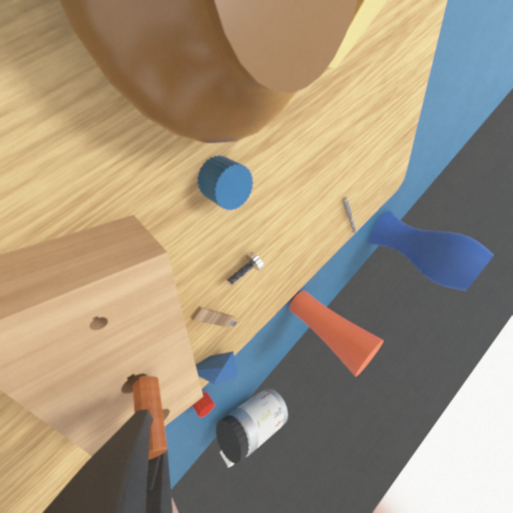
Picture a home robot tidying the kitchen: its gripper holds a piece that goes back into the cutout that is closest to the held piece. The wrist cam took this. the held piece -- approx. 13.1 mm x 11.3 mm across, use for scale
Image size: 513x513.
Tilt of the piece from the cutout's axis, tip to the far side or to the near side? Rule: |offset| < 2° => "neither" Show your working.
If it were straight, the piece would be seen about 59° from end-on
It's seen about 68° from end-on
Its rear end leans 68 - 59 = 9° to the far side, so its tip points to the near side
Answer: near side
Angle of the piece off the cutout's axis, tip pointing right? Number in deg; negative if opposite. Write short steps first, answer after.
Tip at [145, 381]
20 mm back along its center line: [150, 428]
If it were straight, that would be at [164, 418]
The difference has a component of 17.3 px left
At about 2.85 px/mm, that's 17.3 / 2.85 = 6.1 mm
Its rear end leans asin(6.1 / 20) = 18° that way, so its tip points right
Answer: +18
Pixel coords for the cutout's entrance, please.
[134, 383]
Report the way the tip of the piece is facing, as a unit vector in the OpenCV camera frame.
[-0.37, -0.69, 0.63]
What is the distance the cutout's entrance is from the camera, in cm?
14.4 cm
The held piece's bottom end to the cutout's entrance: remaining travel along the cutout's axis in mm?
2.4 mm
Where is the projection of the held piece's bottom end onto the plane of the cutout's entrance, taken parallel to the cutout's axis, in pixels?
[143, 377]
